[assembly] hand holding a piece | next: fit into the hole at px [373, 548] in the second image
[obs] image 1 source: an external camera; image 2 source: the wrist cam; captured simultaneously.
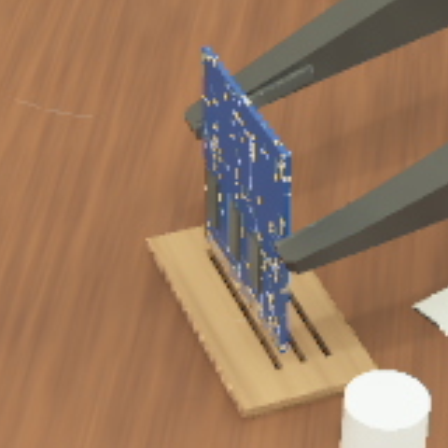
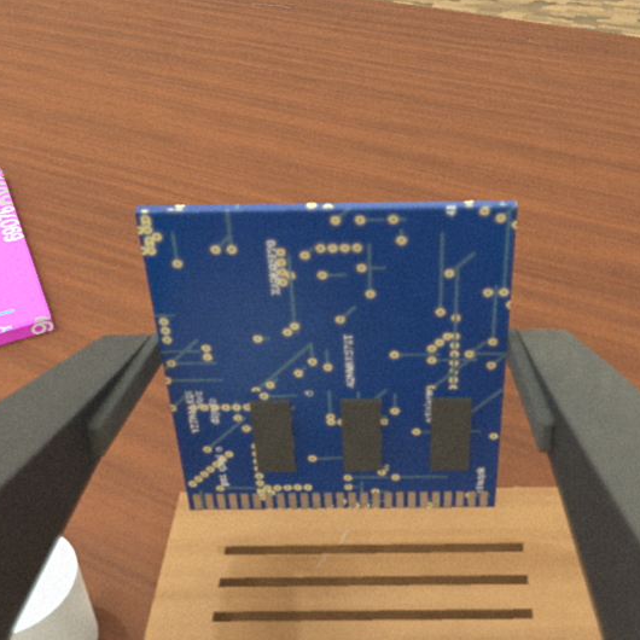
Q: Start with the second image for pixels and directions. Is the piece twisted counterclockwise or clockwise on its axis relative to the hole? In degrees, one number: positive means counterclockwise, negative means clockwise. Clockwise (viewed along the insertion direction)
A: 0.8
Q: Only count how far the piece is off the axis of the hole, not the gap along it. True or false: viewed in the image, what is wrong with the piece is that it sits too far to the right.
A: False
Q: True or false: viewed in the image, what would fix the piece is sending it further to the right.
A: True
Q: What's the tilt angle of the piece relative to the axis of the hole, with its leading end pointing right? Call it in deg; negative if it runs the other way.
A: -1.1
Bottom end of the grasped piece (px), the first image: (243, 292)
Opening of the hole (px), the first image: (242, 306)
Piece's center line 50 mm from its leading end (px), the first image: (244, 129)
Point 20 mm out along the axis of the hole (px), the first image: (243, 246)
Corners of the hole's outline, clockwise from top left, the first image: (205, 250), (211, 248), (283, 367), (275, 368)
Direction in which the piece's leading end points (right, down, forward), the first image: [0.00, 0.77, 0.64]
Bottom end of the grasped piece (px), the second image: (342, 505)
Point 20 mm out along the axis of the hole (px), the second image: (368, 466)
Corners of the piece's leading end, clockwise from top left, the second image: (195, 503), (490, 500), (491, 507), (193, 510)
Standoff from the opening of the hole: 9.1 mm
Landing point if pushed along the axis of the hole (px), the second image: (345, 541)
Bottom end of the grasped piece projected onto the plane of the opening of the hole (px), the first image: (243, 319)
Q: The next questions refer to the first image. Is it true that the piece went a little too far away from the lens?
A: No
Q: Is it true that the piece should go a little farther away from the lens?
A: Yes
